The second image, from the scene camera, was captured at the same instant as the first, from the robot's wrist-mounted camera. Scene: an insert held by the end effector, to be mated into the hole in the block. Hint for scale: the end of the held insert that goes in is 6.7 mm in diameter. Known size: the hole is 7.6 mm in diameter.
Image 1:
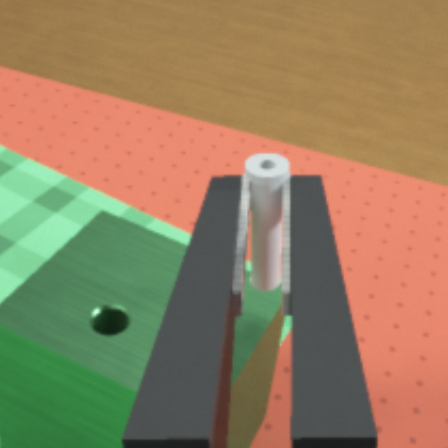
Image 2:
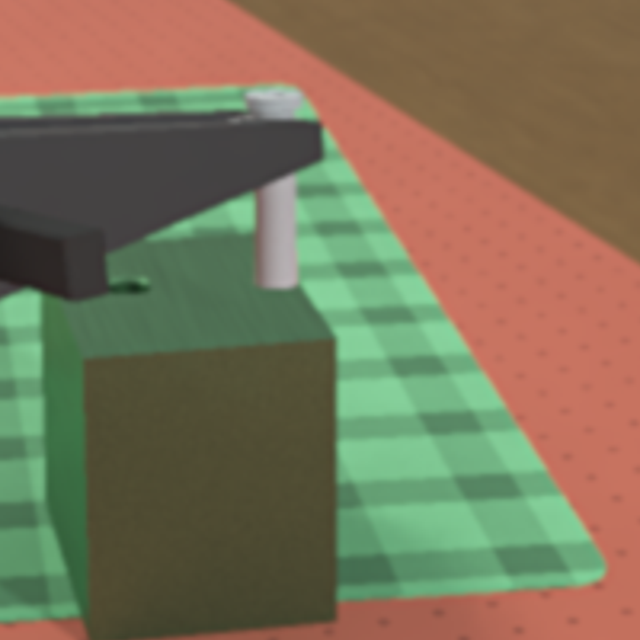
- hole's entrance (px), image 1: [110, 319]
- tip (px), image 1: [265, 280]
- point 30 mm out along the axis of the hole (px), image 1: [112, 212]
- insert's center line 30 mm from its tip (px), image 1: [267, 165]
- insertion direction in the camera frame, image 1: [-0.15, 0.84, 0.52]
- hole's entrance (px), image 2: [127, 286]
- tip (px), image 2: [276, 283]
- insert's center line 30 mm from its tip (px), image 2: [273, 95]
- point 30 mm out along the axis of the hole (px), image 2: [124, 114]
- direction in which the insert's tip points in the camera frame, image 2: [0.02, 0.99, 0.12]
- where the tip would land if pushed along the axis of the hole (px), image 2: [276, 334]
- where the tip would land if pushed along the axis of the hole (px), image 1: [260, 307]
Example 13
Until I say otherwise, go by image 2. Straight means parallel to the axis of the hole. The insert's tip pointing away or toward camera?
toward
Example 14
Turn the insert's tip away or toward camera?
away
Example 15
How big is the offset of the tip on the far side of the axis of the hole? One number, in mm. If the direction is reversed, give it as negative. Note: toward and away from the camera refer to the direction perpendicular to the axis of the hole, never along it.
-22.5
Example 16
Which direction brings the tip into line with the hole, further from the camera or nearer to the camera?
further
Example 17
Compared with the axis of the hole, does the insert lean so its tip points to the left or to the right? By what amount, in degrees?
0°
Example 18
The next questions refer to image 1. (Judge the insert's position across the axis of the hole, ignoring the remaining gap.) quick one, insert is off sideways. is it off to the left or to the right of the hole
to the right
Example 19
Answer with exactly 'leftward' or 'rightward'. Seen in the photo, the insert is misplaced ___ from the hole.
rightward
